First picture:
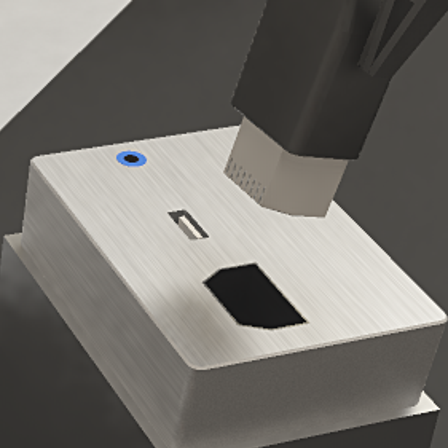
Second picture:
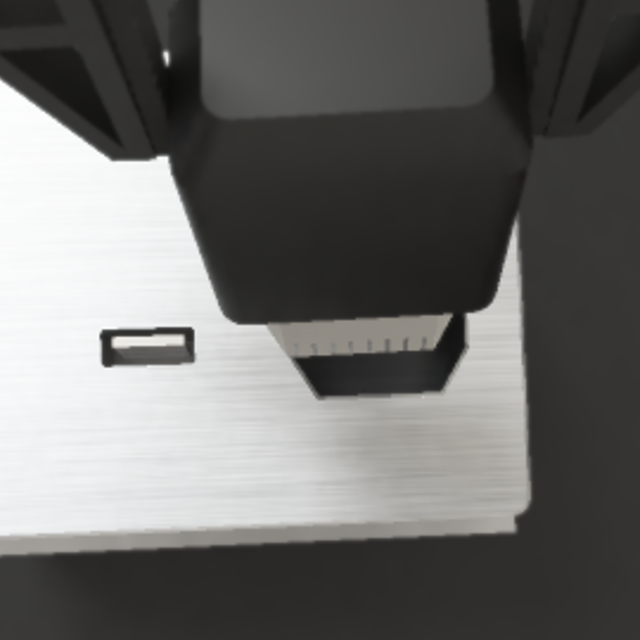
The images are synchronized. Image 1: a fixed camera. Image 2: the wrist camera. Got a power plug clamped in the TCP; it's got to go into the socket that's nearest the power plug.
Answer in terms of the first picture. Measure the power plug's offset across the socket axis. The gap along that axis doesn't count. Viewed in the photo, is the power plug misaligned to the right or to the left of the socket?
Left
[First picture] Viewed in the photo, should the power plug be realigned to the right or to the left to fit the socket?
Right
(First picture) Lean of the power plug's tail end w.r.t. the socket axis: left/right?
right
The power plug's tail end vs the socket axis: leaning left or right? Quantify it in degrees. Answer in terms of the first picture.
right, 8 deg
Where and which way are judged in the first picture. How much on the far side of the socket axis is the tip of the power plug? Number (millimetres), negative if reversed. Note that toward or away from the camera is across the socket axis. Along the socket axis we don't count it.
+4.3
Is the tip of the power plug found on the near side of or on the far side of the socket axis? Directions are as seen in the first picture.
far side
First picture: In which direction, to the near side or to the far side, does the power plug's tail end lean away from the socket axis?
far side
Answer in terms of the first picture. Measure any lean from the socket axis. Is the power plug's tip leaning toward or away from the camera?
It's leaning toward the camera.
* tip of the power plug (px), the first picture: (269, 191)
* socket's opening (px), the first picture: (251, 297)
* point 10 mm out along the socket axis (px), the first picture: (260, 260)
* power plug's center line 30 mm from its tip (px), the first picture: (321, 57)
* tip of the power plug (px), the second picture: (357, 294)
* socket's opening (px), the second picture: (377, 339)
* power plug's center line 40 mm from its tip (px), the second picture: (346, 77)
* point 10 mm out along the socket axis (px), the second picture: (384, 326)
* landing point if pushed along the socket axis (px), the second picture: (345, 331)
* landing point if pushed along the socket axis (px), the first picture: (246, 286)
